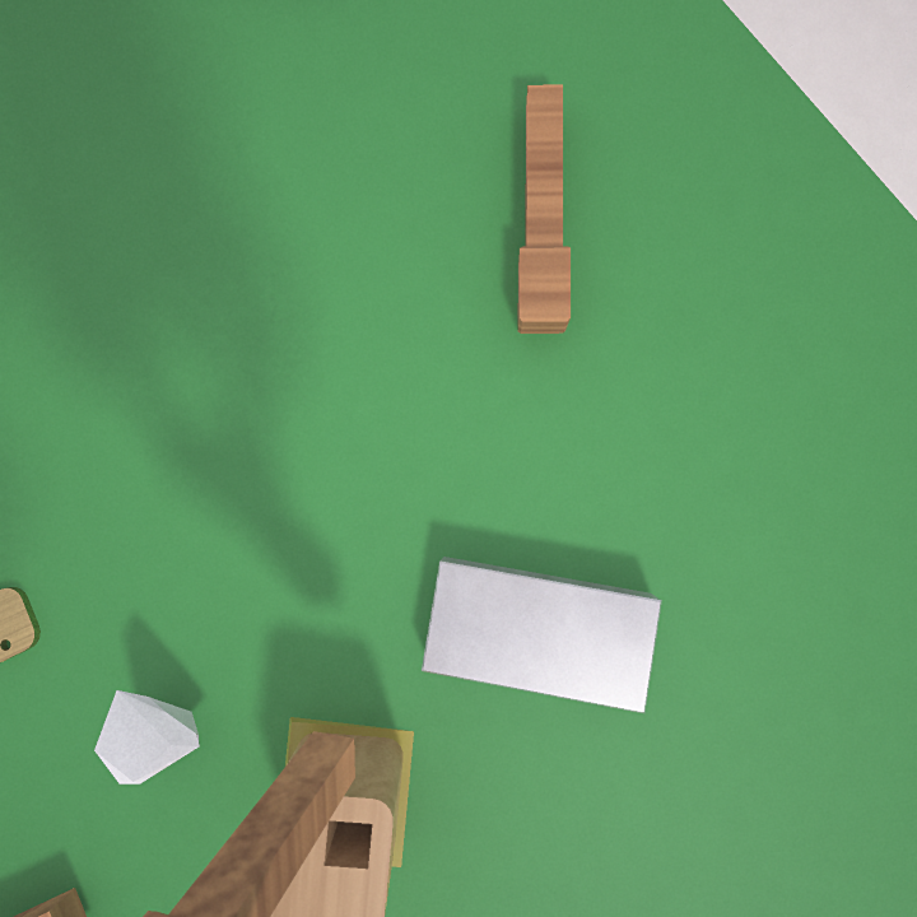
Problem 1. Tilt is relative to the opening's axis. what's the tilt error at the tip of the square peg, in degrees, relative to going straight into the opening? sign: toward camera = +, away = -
+18°
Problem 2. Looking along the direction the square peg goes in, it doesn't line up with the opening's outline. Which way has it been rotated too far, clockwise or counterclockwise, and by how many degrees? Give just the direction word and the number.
counterclockwise 3
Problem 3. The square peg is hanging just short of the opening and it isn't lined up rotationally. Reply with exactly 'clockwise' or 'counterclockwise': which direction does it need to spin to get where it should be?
clockwise
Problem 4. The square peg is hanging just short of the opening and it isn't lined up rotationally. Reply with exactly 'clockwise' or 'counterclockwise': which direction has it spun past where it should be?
counterclockwise
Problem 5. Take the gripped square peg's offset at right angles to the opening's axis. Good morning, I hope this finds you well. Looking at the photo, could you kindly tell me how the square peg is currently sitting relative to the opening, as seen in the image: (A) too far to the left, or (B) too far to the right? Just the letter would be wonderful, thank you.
A
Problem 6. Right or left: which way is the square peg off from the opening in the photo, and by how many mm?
Left, 11.4 mm
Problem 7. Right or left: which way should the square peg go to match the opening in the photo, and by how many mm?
Right, 11.4 mm
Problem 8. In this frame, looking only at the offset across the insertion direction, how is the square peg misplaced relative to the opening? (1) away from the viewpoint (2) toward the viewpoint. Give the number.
2
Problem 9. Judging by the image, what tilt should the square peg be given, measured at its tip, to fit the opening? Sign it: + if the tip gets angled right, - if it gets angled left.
-11°
